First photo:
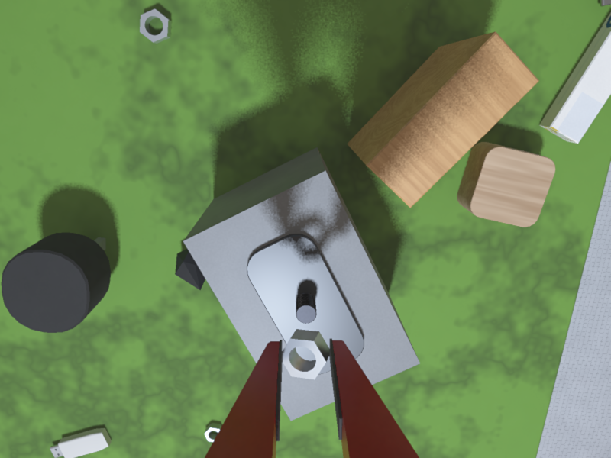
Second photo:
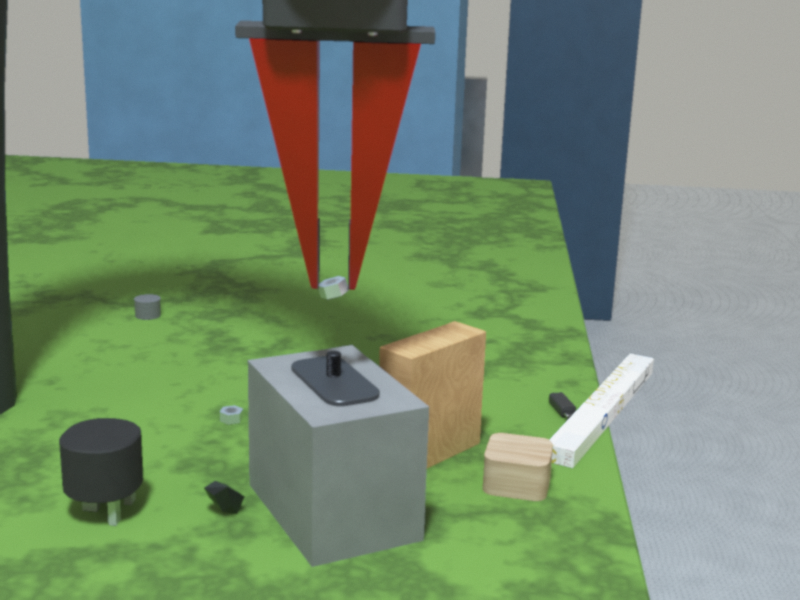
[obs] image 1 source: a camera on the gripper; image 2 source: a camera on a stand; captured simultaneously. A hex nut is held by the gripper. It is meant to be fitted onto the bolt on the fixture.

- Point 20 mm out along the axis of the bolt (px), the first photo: [307, 340]
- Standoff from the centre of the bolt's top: 3.1 cm
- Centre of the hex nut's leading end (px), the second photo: [335, 294]
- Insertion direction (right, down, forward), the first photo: [-0.03, -0.28, 0.96]
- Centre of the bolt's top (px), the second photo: [333, 353]
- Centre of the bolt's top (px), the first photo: [306, 314]
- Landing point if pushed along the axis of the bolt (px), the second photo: [334, 350]
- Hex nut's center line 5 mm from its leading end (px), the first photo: [304, 356]
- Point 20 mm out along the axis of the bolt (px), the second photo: [334, 316]
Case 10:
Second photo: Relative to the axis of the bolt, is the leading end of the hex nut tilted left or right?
Right
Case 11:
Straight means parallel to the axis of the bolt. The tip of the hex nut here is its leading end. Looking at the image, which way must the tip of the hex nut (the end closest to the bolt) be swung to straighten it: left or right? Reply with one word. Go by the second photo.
left
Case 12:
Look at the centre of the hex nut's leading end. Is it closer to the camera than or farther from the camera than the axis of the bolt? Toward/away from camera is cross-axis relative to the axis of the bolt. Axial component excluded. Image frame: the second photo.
Farther
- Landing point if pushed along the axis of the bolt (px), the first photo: [306, 306]
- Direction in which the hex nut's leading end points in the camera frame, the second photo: [0.26, 0.92, 0.29]
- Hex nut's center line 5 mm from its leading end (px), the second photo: [332, 284]
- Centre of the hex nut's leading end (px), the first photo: [308, 348]
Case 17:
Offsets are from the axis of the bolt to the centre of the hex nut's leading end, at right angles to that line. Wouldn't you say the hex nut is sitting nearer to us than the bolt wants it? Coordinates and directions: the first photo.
Yes
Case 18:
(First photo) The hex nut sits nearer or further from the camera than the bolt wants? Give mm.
Nearer, 3 mm.
